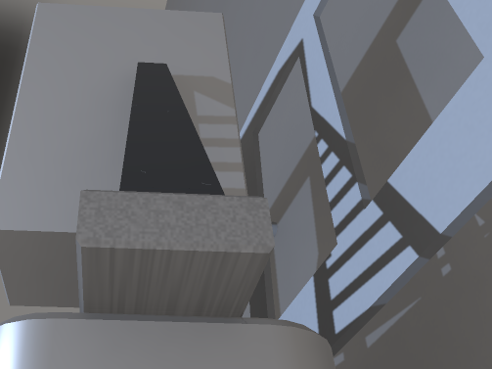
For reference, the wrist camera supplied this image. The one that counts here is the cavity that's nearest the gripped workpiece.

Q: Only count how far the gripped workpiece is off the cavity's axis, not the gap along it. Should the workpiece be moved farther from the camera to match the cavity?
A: Yes

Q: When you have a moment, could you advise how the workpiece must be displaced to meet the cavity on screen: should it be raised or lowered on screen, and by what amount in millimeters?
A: Lowered, 2 mm

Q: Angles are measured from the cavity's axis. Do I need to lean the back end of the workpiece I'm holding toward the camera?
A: Yes.

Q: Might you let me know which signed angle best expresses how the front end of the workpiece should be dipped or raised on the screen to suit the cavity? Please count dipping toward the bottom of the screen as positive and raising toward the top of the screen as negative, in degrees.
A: +11°

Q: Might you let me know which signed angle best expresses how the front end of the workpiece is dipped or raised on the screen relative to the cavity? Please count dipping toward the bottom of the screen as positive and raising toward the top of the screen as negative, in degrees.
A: -11°

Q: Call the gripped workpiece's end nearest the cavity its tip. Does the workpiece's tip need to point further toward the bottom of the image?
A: Yes
